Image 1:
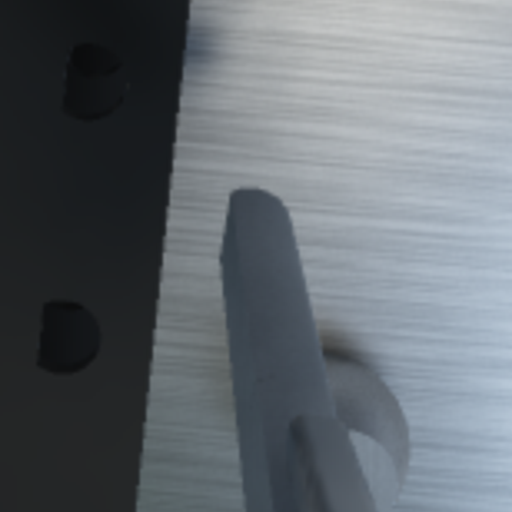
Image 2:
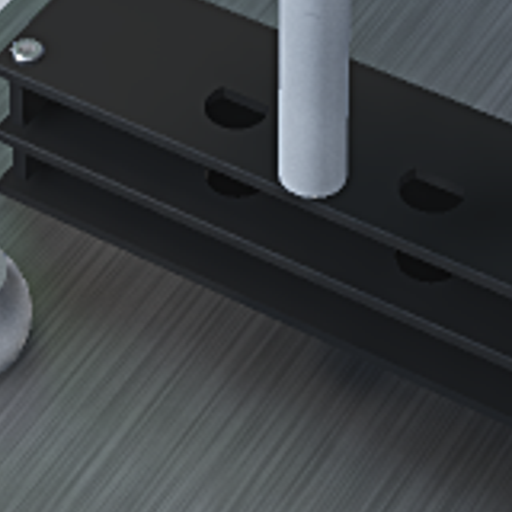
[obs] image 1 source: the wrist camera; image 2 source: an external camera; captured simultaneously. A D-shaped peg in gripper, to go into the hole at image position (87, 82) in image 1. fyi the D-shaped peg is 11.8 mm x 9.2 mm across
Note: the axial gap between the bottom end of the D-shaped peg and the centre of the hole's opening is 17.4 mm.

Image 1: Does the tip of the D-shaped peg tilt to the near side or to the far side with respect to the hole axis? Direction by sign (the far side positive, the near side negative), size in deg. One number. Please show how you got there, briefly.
Tip at (249, 226)
50 mm back along its center line: (290, 489)
If it were straight, that would be at (290, 489)
The difference has a component of 0.0 px to the far side
At about 9.9 px/mm, that's 0.0 / 9.9 = 0.0 mm
Its tail end leans asin(0.0 / 50) = 0° that way
Final answer: 0
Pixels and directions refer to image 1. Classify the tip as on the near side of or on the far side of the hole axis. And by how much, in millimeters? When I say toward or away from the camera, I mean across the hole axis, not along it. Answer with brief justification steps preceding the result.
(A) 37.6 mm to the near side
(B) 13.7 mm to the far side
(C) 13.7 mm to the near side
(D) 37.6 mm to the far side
Image 1: tip at (249, 226), hole at (87, 82)
Image 2: tip at (312, 176), hole at (431, 189)
Let g be the gap along the axis, d the offset away from image 1's camera, and s the offset to the right in image 1
s ≈ 22.9 mm
In image 1 it looks 15.5 mm out along the axis: 0.37 g + 0.92 d - 0.16 s = 15.5
In image 2 it looks 0.6 mm out along the axis: 0.72 g + 0.22 d - 0.66 s = 0.6
Solving: g = 17.6 mm, d = 13.7 mm
Final answer: B
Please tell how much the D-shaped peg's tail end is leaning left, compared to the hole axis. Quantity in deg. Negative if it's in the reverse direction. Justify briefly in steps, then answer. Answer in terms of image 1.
Tip at (249, 226)
50 mm back along its center line: (290, 489)
If it were straight, that would be at (290, 489)
The difference has a component of 0.0 px left
At about 10.53 px/mm, that's 0.0 / 10.53 = 0.0 mm
Its tail end leans asin(0.0 / 50) = 0° that way
Final answer: 0
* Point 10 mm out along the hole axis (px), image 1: (83, 108)
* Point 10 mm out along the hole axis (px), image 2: (433, 148)
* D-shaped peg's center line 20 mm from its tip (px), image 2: (313, 90)
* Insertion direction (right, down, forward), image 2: [0.05, 0.85, 0.52]
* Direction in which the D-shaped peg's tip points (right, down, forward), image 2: [0.05, 0.85, 0.52]
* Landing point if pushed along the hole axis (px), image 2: (311, 248)
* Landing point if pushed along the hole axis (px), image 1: (240, 169)
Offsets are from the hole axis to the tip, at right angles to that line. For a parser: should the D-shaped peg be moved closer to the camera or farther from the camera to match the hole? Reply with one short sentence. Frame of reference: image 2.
It should be moved farther from the camera.
